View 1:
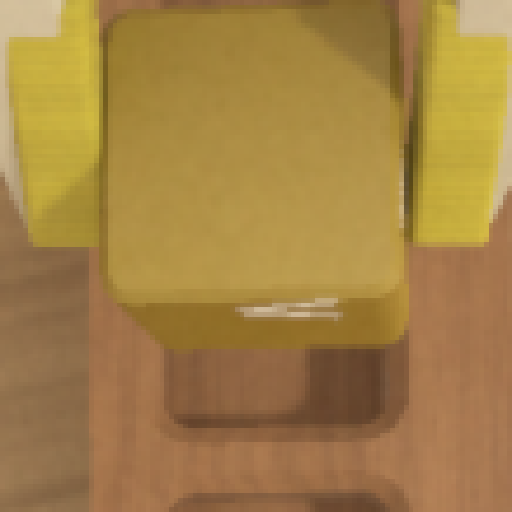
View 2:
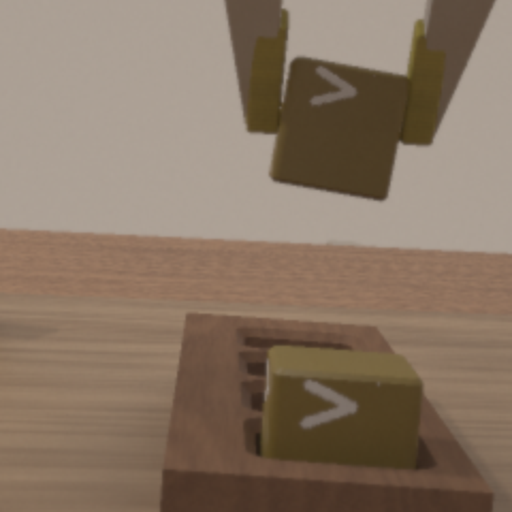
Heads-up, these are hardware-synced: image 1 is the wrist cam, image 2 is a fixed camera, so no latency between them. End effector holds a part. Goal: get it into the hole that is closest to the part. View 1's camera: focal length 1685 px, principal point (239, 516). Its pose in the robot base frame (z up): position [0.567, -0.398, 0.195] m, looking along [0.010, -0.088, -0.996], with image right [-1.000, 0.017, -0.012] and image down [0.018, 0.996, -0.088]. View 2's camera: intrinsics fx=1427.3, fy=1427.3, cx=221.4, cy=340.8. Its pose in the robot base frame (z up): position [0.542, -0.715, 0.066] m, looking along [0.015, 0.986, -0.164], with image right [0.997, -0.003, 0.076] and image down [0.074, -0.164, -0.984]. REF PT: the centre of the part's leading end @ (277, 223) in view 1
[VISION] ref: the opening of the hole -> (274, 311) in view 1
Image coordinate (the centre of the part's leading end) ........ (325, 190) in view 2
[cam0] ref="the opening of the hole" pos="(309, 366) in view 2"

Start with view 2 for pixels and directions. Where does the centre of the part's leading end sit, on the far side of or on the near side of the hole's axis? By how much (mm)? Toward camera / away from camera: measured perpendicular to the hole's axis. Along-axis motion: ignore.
Near side, 0.4 mm
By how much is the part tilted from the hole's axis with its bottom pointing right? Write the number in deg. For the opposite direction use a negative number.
-5.8
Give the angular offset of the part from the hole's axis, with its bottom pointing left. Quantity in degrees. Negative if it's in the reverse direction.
5.8
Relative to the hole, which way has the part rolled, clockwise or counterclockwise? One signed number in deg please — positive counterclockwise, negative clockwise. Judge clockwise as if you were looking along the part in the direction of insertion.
-1.0
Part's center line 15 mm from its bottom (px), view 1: (260, 179)
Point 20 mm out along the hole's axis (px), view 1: (276, 268)
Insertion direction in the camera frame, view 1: [0.01, 0.09, 1.00]
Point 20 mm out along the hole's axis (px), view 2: (318, 267)
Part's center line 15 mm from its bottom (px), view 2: (340, 113)
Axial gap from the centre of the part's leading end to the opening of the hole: 35.1 mm
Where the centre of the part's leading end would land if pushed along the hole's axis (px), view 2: (310, 367)
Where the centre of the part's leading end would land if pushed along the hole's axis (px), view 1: (274, 308)
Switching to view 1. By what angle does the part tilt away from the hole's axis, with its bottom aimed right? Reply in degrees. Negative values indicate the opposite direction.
5.9
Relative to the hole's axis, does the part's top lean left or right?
Left
